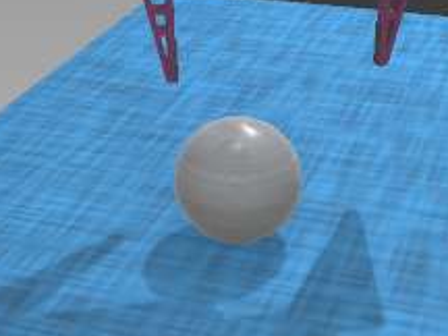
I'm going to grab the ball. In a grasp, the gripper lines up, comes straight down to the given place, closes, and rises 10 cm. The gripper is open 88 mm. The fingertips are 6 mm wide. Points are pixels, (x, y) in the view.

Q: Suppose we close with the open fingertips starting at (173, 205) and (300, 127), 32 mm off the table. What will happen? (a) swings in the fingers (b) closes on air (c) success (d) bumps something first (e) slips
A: c
